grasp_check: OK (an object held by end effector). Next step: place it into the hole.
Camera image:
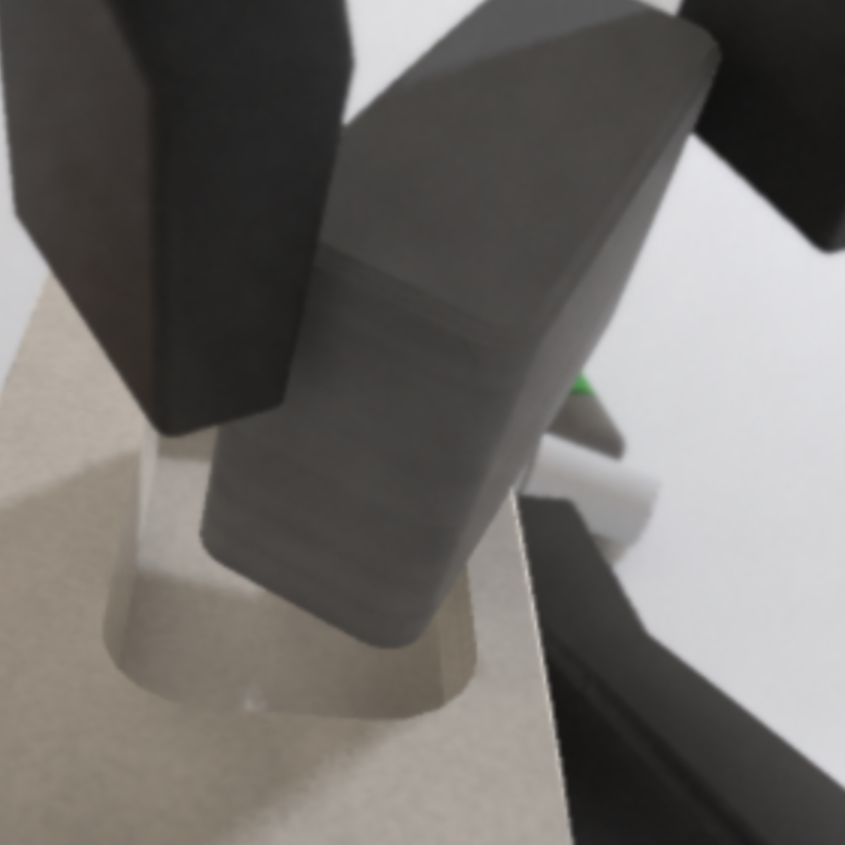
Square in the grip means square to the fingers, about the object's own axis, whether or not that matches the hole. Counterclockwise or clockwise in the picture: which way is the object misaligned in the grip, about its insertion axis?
counterclockwise

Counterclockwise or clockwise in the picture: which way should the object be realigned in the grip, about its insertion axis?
clockwise

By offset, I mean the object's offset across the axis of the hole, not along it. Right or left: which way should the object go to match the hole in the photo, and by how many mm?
Left, 8.5 mm

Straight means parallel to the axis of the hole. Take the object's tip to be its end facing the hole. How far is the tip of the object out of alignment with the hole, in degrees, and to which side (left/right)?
6 degrees, left

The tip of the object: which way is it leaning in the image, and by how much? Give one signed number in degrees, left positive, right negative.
6°

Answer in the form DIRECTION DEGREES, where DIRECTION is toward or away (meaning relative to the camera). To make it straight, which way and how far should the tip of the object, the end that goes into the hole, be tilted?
toward 13

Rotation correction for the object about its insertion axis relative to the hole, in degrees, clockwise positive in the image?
-26
